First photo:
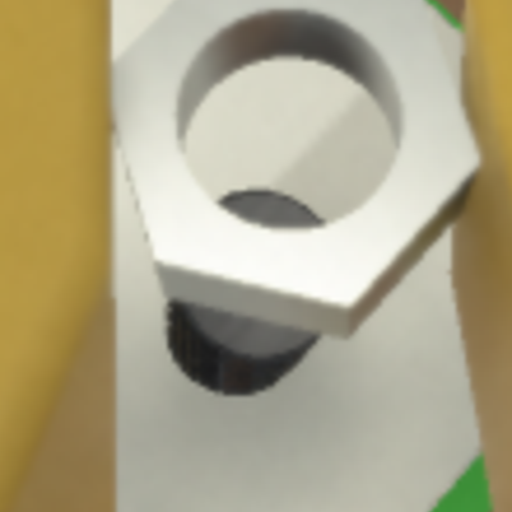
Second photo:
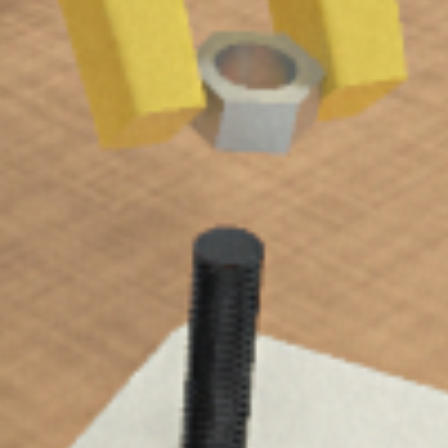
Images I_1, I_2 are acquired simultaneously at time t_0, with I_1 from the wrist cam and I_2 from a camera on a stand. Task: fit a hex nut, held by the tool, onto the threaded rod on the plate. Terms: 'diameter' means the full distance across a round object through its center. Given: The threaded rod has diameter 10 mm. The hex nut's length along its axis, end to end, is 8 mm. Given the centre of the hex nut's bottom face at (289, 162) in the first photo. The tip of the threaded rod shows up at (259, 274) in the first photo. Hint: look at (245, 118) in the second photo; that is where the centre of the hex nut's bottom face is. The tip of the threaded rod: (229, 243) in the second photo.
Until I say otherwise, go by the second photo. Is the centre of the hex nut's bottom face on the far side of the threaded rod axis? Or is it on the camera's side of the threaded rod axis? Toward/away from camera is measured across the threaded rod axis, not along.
Camera's side
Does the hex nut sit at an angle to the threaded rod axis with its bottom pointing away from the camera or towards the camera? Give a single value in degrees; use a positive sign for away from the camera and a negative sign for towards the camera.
5
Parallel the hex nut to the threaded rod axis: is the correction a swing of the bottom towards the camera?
Yes
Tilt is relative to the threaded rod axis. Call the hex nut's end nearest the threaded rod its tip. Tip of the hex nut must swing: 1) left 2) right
2
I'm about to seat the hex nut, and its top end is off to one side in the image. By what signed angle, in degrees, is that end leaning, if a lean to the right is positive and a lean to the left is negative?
6°
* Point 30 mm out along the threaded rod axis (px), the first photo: (291, 213)
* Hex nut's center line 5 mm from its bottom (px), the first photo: (289, 136)
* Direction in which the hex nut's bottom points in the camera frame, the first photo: [0.08, 0.44, 0.90]
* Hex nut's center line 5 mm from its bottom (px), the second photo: (251, 87)
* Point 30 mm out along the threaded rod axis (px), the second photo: (243, 57)
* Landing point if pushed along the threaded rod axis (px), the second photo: (234, 257)
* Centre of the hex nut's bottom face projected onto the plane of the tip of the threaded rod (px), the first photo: (266, 214)
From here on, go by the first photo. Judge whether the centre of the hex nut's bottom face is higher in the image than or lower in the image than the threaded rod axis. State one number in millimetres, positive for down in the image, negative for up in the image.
-3.4
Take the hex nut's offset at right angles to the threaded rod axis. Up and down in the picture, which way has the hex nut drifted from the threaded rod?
Up
